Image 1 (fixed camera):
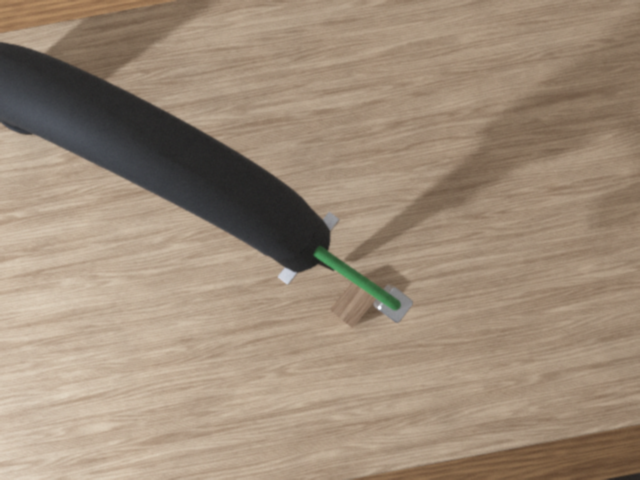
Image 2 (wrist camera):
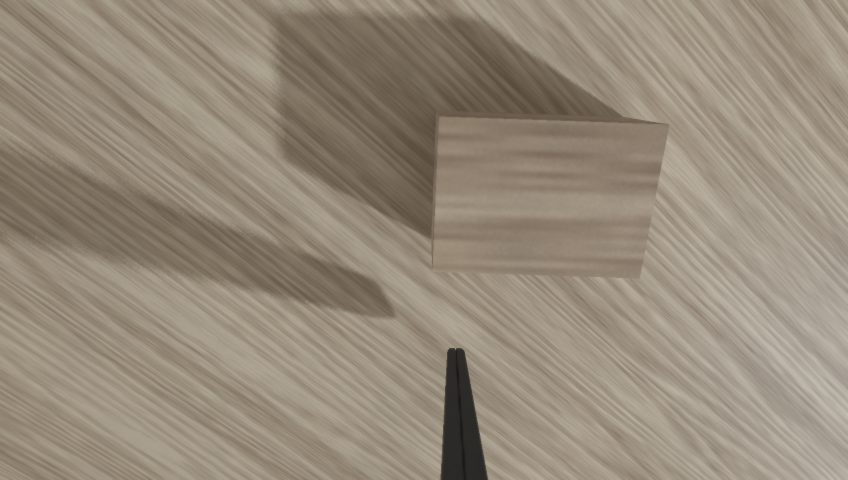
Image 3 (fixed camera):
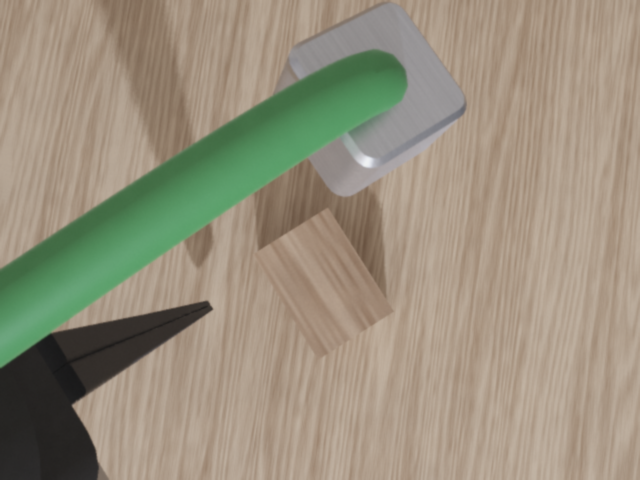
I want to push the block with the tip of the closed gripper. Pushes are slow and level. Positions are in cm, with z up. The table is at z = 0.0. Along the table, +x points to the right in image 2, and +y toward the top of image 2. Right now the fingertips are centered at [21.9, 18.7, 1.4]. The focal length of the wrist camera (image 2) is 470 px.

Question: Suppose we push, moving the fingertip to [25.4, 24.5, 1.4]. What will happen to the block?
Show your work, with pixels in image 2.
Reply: The push goes from [454, 357] to [592, 170].
In image 2, it goes mostly up.
The center of mass is at [533, 190].
The push's line passes right of the center of mass.
Pushing up, right of the center of mass, turns it counterclockwise.
Answer: It slides, and turns counterclockwise by about 40° (seen from above).
